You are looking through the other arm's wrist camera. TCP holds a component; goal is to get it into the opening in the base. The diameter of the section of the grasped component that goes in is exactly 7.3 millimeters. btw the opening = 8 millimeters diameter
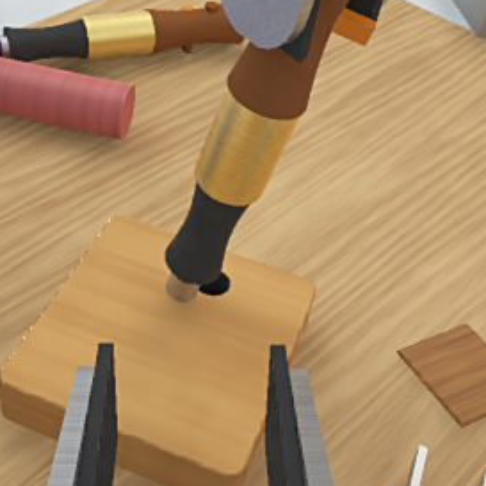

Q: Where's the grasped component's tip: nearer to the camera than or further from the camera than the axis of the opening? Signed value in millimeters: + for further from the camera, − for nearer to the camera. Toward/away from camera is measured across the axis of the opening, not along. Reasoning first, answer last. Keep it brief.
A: Lower end at (180, 290), opening at (212, 282)
Gap along the axis ≈ 2.6 mm
Pushed straight in, it lands at (179, 297)
Its miss has a component of 20.4 px nearer to the camera
Scale that way ≈ 3.16 px/mm
Offset = 20.4 / 3.16 = 6.5 mm
Final answer: -6.5
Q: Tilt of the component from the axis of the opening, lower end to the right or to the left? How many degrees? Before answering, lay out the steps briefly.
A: Lower end at (180, 290)
50 mm back along its center line: (252, 125)
If it were straight, that would be at (204, 107)
The difference has a component of 50.5 px to the right
At about 5.33 px/mm, that's 50.5 / 5.33 = 9.5 mm
Its upper end leans asin(9.5 / 50) = 11° that way, so its lower end points to the left
Final answer: 11° left
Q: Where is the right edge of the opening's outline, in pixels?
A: (229, 284)
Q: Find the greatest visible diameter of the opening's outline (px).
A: 34
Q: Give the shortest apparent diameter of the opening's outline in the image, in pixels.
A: 24
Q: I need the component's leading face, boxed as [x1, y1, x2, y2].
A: [165, 277, 195, 302]
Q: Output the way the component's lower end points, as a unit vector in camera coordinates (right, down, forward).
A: [-0.27, 0.69, 0.67]
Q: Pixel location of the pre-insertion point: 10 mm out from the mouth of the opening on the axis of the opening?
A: (217, 251)
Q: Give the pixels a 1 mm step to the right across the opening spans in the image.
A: 4.3
